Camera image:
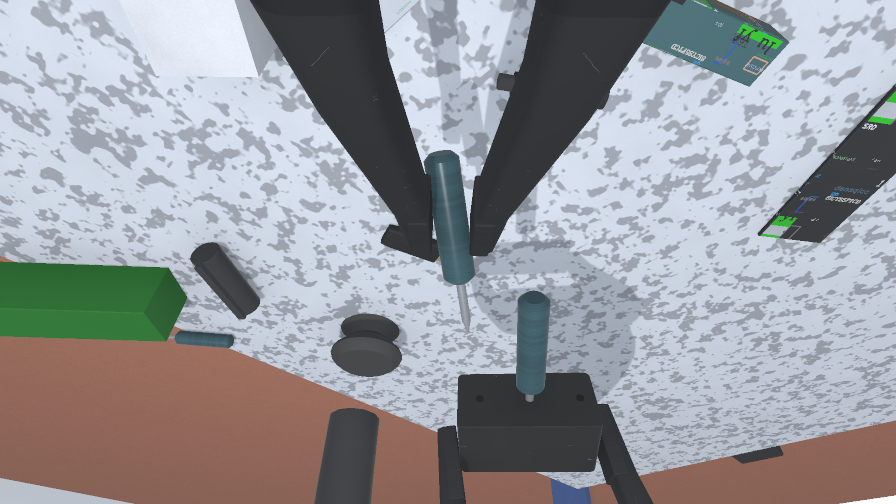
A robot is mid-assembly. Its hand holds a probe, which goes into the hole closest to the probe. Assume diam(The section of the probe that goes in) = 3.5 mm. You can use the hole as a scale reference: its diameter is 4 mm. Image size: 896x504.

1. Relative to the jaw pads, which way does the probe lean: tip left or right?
right

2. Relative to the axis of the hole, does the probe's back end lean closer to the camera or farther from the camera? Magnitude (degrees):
8° farther

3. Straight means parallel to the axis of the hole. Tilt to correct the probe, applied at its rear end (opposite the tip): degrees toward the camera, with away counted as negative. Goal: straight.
8°

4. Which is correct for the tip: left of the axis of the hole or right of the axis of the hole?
left

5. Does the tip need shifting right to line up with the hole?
yes

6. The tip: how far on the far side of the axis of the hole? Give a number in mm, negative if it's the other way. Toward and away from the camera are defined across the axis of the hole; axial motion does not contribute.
0.8
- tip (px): (468, 331)
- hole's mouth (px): (479, 398)
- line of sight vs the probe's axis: 56°
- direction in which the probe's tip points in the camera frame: [0.15, 0.90, 0.40]
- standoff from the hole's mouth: 38.6 mm
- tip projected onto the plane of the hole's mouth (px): (471, 397)
